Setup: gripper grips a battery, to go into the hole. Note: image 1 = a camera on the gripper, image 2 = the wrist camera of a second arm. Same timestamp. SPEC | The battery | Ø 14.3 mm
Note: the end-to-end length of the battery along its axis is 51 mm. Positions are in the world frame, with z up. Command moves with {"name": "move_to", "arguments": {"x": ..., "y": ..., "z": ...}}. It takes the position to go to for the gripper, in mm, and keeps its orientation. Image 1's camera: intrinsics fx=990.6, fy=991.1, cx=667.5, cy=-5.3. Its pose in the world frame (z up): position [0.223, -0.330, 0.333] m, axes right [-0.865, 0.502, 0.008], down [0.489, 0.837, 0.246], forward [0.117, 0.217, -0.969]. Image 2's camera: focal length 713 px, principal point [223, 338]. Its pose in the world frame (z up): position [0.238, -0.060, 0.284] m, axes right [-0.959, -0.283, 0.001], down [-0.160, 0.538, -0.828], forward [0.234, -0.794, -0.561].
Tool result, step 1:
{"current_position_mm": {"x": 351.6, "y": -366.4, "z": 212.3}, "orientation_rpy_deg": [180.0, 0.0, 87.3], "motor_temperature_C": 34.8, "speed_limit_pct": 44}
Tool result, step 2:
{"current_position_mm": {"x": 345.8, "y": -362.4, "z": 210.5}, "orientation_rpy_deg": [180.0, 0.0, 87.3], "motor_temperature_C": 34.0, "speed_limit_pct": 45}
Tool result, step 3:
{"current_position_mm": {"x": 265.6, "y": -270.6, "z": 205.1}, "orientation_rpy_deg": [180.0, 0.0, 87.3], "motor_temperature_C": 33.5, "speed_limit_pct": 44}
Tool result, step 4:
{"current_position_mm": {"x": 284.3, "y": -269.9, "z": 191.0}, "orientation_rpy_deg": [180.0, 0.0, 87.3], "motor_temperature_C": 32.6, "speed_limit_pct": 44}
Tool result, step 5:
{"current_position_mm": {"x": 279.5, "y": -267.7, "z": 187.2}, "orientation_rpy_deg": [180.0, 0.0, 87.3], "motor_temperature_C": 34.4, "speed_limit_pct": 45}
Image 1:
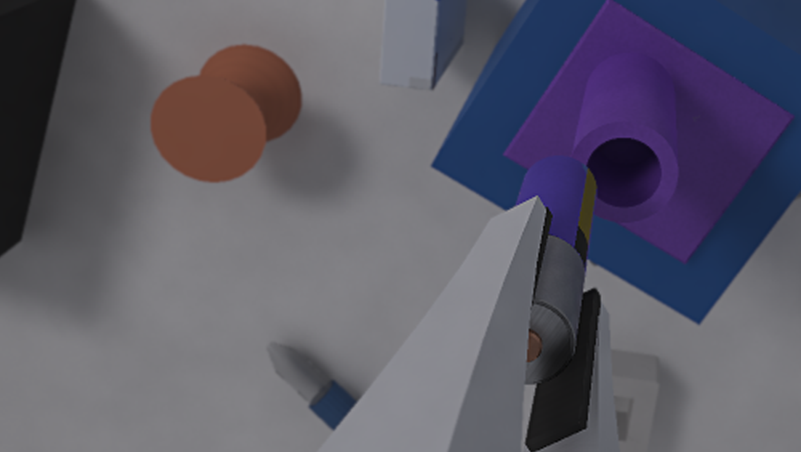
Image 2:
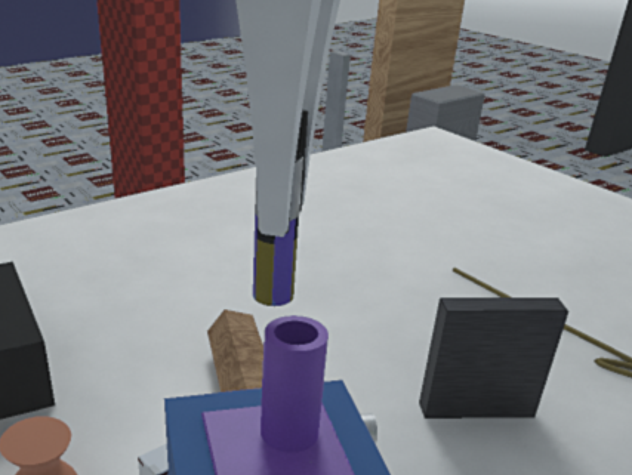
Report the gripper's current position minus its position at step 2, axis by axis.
{"x": -66.3, "y": 94.7, "z": -23.3}
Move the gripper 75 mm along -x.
{"name": "move_to", "arguments": {"x": 204.5, "y": -267.7, "z": 187.2}}
